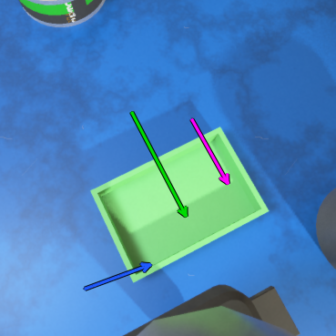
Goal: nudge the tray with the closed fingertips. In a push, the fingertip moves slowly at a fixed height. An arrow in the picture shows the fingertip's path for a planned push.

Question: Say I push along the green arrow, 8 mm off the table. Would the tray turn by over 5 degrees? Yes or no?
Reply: No
